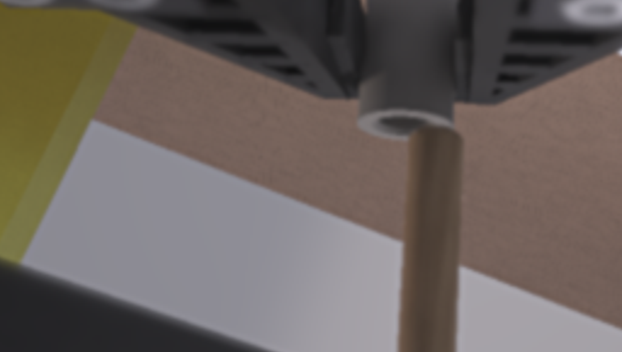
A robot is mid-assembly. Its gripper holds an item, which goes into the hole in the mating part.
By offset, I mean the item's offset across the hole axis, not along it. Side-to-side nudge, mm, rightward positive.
-4.4 mm

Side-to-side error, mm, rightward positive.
4.4 mm

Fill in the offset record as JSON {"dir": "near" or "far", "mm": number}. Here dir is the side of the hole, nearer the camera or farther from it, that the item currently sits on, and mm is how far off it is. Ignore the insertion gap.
{"dir": "near", "mm": 15.9}

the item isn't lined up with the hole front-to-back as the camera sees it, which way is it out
forward, toward the camera
